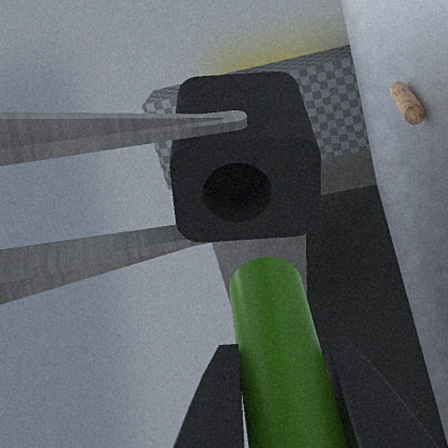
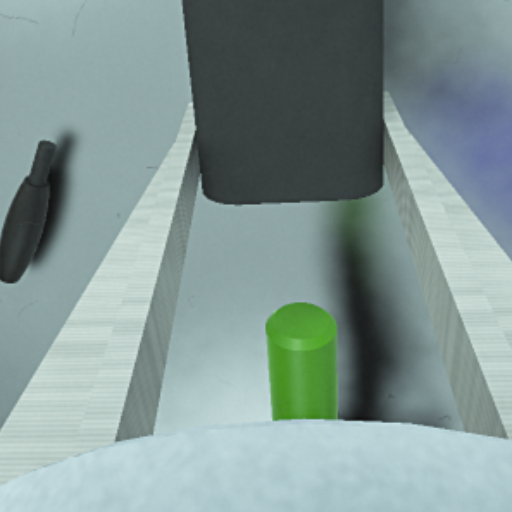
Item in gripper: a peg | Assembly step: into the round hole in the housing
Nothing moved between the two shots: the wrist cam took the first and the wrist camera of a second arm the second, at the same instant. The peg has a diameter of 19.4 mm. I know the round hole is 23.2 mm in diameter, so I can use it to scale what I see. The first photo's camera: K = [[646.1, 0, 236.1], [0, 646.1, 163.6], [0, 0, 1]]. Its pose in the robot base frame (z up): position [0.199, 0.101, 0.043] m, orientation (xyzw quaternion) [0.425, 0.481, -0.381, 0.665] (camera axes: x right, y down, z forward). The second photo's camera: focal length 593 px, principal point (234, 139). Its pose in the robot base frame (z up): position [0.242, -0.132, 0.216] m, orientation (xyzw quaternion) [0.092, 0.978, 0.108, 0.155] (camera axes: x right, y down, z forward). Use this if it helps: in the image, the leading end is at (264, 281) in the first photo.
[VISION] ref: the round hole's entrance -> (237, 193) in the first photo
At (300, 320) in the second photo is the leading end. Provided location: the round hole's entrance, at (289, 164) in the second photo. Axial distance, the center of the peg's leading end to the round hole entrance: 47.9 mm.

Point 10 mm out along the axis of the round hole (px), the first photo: (238, 209)
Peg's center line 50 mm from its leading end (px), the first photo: (296, 439)
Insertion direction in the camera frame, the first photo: [-0.04, -0.47, 0.88]
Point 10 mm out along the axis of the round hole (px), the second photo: (291, 202)
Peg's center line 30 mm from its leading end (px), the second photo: (304, 403)
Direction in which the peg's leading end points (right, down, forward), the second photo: [-0.08, -0.93, -0.37]
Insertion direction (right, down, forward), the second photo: [-0.08, -0.94, -0.32]
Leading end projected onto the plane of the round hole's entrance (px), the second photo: (291, 156)
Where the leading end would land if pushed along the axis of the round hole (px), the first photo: (253, 190)

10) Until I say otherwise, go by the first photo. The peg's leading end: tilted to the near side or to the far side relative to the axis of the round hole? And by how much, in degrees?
Near side, 1 degree

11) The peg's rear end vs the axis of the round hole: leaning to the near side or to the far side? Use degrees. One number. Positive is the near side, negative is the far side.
-1

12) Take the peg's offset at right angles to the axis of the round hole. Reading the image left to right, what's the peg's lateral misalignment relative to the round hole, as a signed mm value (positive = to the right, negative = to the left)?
+5.6 mm

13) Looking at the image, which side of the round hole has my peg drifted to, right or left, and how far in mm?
Right, 5.6 mm

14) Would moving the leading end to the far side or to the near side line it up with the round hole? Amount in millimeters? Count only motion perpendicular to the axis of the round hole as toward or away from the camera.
Far side, 0.4 mm

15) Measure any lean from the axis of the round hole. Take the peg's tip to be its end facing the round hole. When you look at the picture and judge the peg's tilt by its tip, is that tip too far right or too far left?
The tip is too far left.
